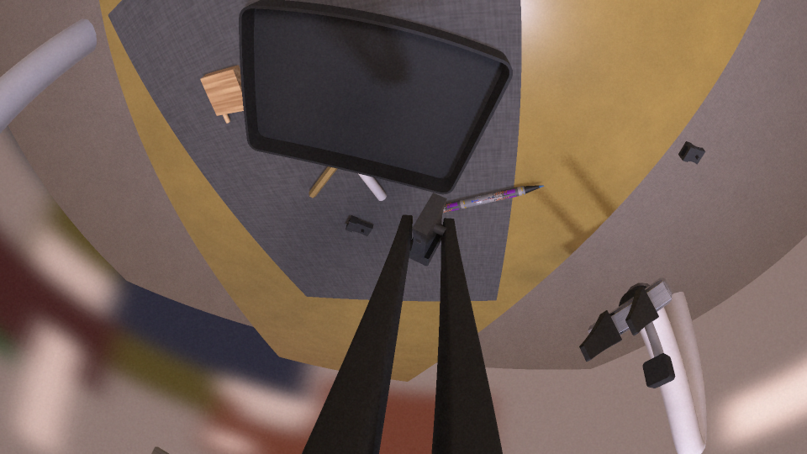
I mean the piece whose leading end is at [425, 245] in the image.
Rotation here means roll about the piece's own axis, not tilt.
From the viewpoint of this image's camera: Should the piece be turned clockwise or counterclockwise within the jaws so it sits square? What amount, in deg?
22 degrees counterclockwise
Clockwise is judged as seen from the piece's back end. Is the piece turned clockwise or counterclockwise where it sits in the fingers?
Clockwise
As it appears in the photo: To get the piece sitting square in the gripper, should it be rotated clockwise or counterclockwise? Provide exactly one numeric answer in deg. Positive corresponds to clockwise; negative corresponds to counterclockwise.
-22
